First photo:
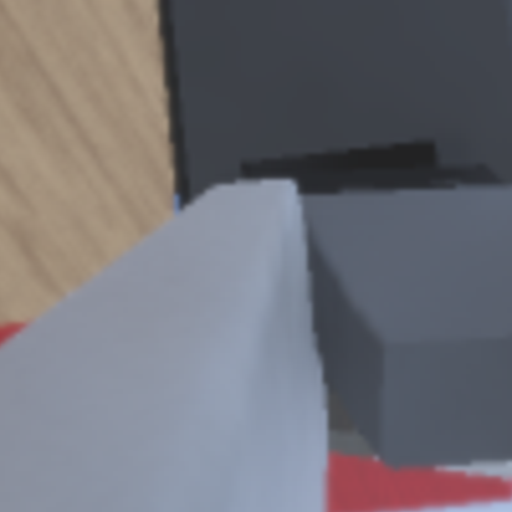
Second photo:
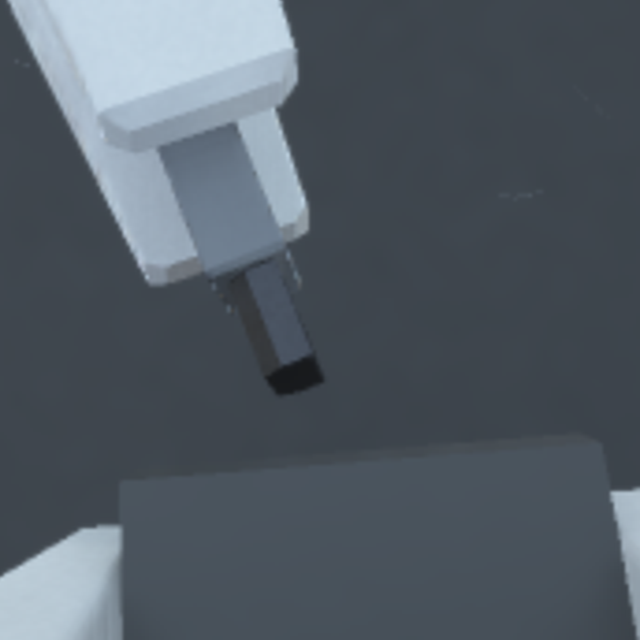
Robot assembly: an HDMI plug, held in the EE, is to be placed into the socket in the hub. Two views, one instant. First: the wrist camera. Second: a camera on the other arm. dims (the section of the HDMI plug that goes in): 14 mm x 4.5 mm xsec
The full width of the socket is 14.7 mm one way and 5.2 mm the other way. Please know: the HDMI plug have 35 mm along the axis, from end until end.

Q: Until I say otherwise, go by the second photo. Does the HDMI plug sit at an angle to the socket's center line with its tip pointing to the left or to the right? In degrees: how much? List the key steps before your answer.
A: Tip at x=295, y=379
20 mm back along its center line: x=214, y=174
If it were straight, that would be at x=278, y=175
The difference has a component of 62.3 px to the left
At about 10.94 px/mm, that's 62.3 / 10.94 = 5.7 mm
Its rear end leans asin(5.7 / 20) = 17° that way, so its tip points to the right
So: 17° right
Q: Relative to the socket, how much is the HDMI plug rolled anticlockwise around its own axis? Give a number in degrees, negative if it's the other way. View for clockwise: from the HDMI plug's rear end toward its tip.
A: -6
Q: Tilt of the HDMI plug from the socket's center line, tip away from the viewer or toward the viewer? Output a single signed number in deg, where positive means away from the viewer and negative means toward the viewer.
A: +10
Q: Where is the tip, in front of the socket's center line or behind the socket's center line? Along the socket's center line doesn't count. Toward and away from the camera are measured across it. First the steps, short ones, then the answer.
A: Tip at x=295, y=379, socket at x=319, y=504
Gap along the axis ≈ 10.0 mm
Pushed straight in, it lands at x=305, y=495
Its miss has a component of 10.2 px toward the viewer
Scale that way ≈ 3.3 px/mm
Offset = 10.2 / 3.3 = 3.1 mm
So: in front
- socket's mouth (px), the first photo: x=342, y=186
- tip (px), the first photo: x=387, y=199
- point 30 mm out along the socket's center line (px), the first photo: x=341, y=197
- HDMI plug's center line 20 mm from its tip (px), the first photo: x=461, y=299
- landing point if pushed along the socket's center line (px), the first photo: x=384, y=195
